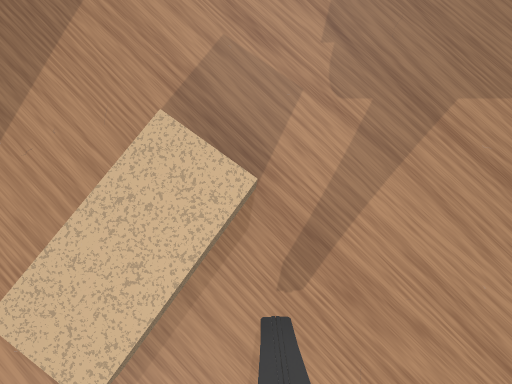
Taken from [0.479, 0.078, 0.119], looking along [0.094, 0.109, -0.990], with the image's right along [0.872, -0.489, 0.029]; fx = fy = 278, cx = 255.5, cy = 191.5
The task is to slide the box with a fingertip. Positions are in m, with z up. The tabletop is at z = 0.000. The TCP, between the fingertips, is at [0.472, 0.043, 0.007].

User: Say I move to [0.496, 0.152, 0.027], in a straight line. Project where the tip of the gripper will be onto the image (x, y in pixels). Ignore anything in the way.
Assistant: [190, 26]

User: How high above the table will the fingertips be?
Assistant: 0.027 m

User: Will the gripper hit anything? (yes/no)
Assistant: yes
